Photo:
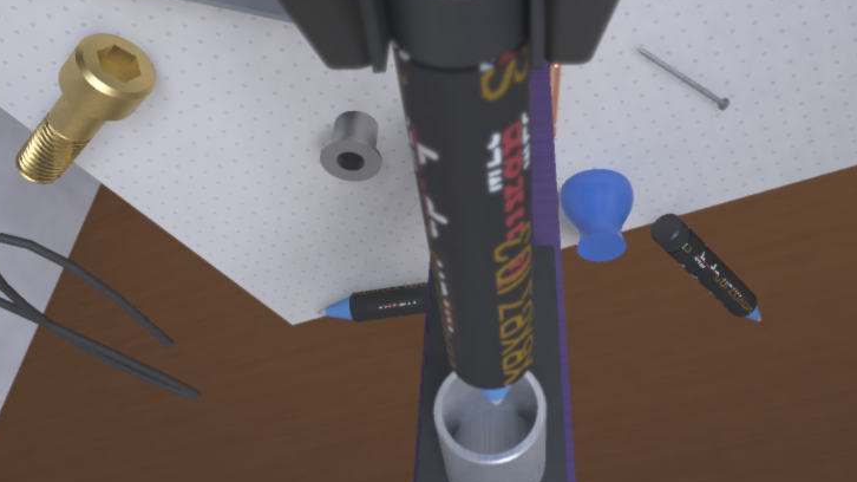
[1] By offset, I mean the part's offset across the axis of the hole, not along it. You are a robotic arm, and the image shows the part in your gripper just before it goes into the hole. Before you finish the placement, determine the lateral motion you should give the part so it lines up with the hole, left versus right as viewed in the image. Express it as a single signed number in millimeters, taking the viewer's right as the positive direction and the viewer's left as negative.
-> -2 mm
